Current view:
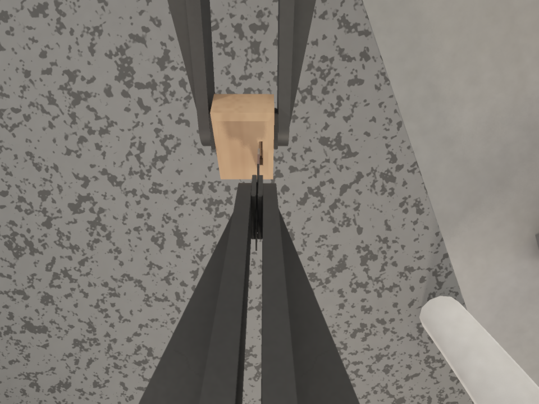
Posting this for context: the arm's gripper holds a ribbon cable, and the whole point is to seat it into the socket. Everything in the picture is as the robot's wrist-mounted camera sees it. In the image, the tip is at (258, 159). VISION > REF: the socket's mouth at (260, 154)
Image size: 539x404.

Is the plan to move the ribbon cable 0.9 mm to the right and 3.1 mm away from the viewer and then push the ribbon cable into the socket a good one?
No. That move goes the wrong way. Shift the ribbon cable 0.9 mm to the right and 3.1 mm toward the viewer. Then guide it straight in.
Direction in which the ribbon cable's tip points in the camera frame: [0.00, -0.74, 0.67]
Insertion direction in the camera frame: [0.00, -0.76, 0.65]
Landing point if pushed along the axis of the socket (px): (258, 159)
